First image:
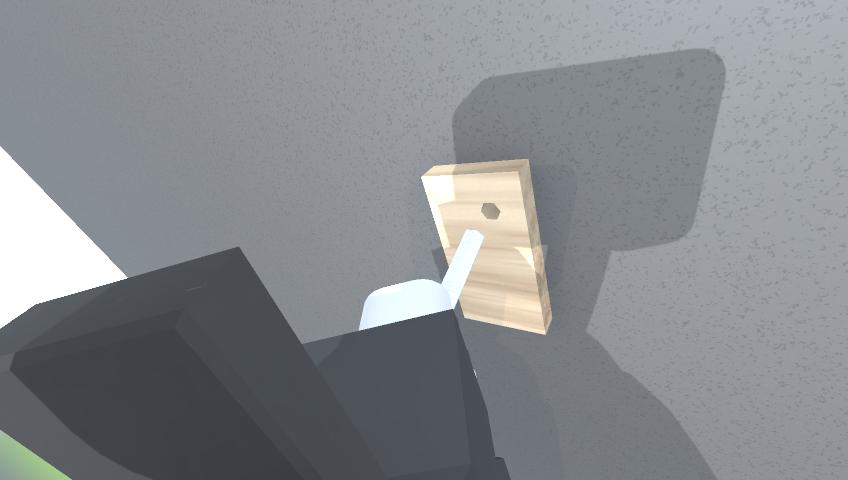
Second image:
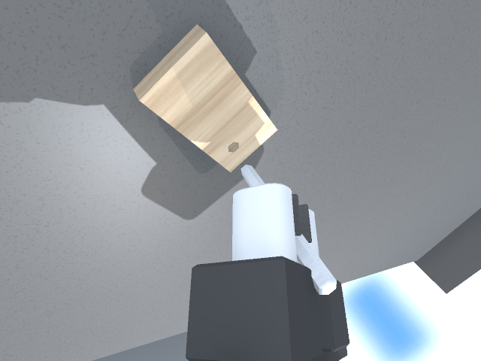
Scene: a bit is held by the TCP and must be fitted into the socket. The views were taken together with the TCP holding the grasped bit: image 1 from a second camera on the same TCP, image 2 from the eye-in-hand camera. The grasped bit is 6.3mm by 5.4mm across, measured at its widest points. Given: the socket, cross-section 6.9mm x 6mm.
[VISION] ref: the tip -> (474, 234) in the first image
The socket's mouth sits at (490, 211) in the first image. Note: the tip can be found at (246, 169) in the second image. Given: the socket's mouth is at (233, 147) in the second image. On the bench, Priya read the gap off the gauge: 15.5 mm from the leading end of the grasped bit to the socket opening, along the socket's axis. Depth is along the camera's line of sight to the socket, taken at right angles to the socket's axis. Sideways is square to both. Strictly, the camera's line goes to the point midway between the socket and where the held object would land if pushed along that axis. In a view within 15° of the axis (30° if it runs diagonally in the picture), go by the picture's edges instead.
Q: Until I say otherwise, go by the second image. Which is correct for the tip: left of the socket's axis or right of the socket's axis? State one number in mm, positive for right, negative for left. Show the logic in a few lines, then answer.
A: Tip at (246, 169), socket at (233, 147)
Gap along the axis ≈ 15.5 mm
Pushed straight in, it lands at (231, 150)
Its miss has a component of 3.5 px left
Scale that way ≈ 1.97 px/mm
Offset = 3.5 / 1.97 = 1.8 mm
Answer: -1.8
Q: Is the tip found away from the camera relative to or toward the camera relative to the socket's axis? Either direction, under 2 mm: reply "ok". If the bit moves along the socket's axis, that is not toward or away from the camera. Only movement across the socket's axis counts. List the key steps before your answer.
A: The second image: tip at (246, 169), socket at (233, 147)
The first image: tip at (474, 234), socket at (490, 211)
Let g be the gap along the axis, d the offset away from the second image's camera, and s the offset to the right in the second image
s ≈ -1.8 mm
In the second image it looks 12.1 mm out along the axis: 0.73 g + 0.68 d + 0.01 s = 12.1
In the first image it looks 8.0 mm out along the axis: 0.62 g - 0.63 d + 0.47 s = 8.0
Solving: g = 15.5 mm, d = 1.2 mm
Answer: ok
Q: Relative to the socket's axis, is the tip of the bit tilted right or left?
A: Right
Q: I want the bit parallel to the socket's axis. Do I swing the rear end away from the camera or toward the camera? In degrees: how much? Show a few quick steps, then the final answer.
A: If it were straight, the bit would be seen about 52° from end-on
It's seen about 35° from end-on
Its rear end leans 52 - 35 = 17° toward the camera, so its tip points away from the camera
Answer: 17° away
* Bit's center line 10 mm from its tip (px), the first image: (462, 263)
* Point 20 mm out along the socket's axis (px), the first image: (463, 246)
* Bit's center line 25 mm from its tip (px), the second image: (266, 198)
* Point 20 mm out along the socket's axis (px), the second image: (253, 172)
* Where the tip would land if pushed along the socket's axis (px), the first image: (495, 208)
